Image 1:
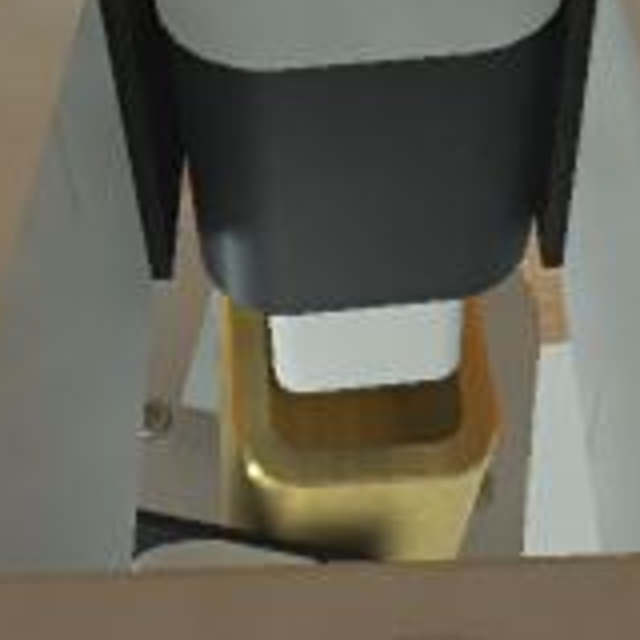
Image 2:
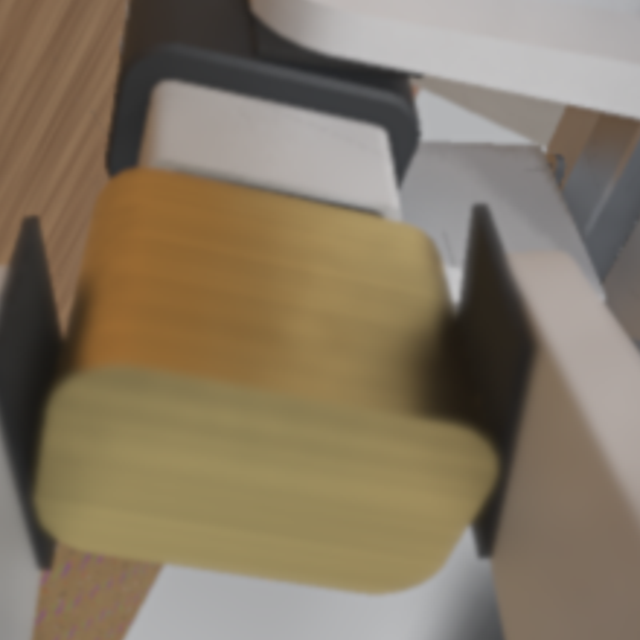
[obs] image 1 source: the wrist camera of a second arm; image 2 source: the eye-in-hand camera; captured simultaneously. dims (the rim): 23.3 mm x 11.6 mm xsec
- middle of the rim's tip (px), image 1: (351,235)
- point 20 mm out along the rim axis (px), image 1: (356,393)
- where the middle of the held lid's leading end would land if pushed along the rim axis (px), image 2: (257,234)

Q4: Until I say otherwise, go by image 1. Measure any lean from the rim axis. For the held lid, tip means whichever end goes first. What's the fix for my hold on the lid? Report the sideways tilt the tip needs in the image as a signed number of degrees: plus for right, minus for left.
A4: -6°

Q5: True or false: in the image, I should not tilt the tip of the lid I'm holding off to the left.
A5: False
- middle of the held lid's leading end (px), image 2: (259,284)
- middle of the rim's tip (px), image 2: (264,234)
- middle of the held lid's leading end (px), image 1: (353,287)
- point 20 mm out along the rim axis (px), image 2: (270,398)
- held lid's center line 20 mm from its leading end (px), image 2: (262,446)
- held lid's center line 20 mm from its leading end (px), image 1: (330,425)
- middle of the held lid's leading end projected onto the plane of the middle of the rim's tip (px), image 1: (351,227)

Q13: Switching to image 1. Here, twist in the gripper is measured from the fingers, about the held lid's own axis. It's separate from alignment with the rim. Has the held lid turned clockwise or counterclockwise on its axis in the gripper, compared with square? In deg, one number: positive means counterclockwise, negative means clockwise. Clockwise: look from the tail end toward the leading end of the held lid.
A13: -16
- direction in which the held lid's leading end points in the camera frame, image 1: [0.10, -0.70, -0.71]

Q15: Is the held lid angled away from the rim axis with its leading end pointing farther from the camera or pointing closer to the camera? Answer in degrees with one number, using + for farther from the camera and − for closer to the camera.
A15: -2
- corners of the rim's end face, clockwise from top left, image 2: (148,155), (407,209), (364,303), (127,259)
